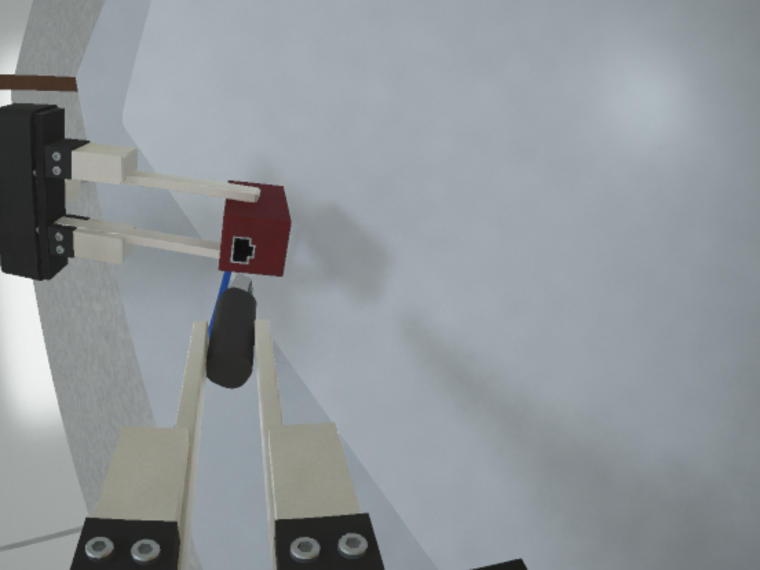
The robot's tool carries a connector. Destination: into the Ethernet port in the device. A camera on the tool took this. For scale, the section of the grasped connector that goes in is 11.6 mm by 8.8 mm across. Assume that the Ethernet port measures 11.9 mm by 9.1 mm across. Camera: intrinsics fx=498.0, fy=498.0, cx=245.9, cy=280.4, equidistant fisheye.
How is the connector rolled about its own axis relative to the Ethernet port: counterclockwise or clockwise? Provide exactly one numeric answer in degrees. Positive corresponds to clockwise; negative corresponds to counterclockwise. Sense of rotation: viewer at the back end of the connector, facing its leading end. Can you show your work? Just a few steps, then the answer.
Across its leading end, its midline runs from (229, 281) to (247, 290)
Matched to the Ethernet port, that would run from (228, 284) to (249, 287)
So it's rolled about 22° clockwise
Final answer: +22

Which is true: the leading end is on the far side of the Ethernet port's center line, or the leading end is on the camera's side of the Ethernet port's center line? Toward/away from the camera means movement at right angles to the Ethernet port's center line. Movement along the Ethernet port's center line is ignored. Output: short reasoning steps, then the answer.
Leading end at (238, 286), Ethernet port at (240, 250)
Gap along the axis ≈ 28.9 mm
Pushed straight in, it lands at (239, 256)
Its miss has a component of 6.5 px away from the camera
Scale that way ≈ 1.94 px/mm
Offset = 6.5 / 1.94 = 3.4 mm
Final answer: far side

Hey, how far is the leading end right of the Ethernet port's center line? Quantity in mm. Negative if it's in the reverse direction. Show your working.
Leading end at (238, 286), Ethernet port at (240, 250)
Gap along the axis ≈ 28.9 mm
Pushed straight in, it lands at (239, 256)
Its miss has a component of 0.9 px left
Scale that way ≈ 2.13 px/mm
Offset = 0.9 / 2.13 = 0.4 mm
Final answer: -0.4

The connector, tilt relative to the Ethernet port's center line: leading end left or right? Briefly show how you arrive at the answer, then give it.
Leading end at (238, 286)
50 mm back along its center line: (230, 357)
If it were straight, that would be at (236, 357)
The difference has a component of 6.0 px left
At about 3.01 px/mm, that's 6.0 / 3.01 = 2.0 mm
Its back end leans asin(2.0 / 50) = 2° that way, so its leading end points right
Final answer: right

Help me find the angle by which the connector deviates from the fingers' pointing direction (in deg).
9 deg

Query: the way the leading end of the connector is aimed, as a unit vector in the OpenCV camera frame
[0.04, -0.47, 0.88]

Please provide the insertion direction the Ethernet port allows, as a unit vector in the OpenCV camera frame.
[0.00, -0.47, 0.88]
